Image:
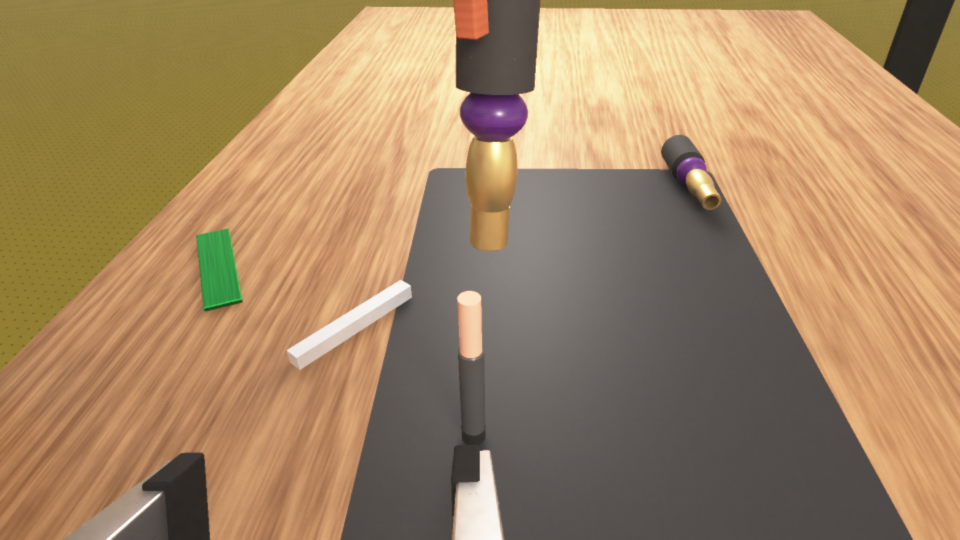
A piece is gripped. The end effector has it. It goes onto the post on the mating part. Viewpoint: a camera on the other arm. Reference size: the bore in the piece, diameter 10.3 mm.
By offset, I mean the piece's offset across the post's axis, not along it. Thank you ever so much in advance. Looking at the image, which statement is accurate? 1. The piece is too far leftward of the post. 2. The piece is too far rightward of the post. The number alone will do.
2
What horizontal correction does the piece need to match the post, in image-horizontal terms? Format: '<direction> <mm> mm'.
left 8 mm
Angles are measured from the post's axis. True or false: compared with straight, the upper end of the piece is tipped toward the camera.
False
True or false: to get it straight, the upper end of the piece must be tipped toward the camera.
True
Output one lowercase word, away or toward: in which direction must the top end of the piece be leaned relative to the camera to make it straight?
toward
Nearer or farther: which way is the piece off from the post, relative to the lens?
Nearer
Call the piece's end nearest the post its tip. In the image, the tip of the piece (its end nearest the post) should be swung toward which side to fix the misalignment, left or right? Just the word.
right
